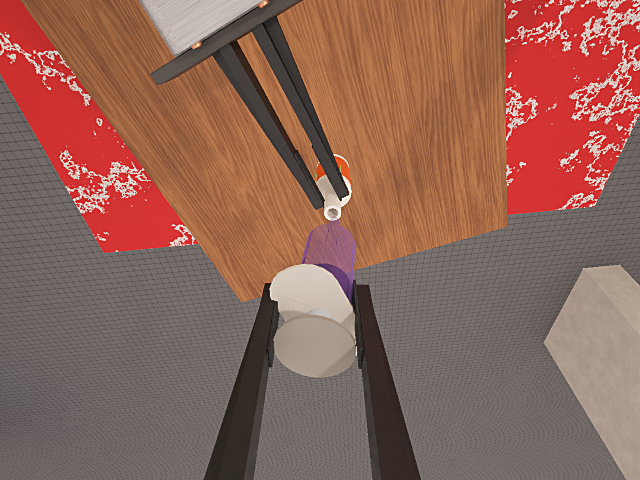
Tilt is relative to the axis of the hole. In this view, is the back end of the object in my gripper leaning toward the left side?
Yes
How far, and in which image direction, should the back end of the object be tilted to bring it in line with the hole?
5° to the right
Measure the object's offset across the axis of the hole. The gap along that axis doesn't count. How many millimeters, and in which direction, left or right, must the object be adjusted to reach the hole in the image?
1.1 mm, left
